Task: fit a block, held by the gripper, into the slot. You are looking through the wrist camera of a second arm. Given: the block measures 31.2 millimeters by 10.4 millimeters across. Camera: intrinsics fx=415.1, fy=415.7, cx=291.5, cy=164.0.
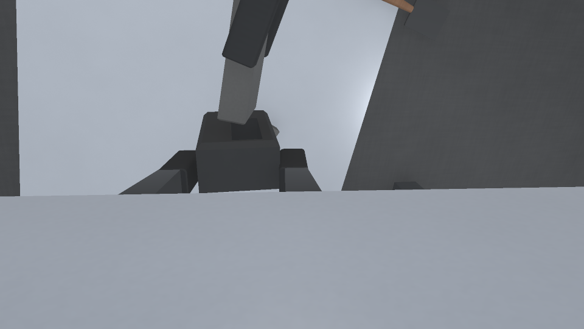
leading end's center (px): x=238, y=113
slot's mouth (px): x=245, y=128
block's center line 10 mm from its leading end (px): x=241, y=89
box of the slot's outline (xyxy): [230, 118, 262, 140]
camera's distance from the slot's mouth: 17.1 cm
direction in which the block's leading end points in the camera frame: [-0.19, 0.92, 0.33]
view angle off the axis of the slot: 75°
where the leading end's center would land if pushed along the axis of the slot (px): x=238, y=127

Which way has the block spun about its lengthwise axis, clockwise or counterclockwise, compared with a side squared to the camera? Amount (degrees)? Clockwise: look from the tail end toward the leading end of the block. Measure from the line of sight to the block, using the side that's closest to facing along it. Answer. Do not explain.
8° clockwise

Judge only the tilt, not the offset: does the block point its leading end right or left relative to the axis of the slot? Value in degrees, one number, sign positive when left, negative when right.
11

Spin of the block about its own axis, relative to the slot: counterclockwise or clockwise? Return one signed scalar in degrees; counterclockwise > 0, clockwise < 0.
-11

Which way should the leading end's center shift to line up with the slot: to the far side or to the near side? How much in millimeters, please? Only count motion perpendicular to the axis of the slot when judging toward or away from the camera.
1.3 mm to the near side
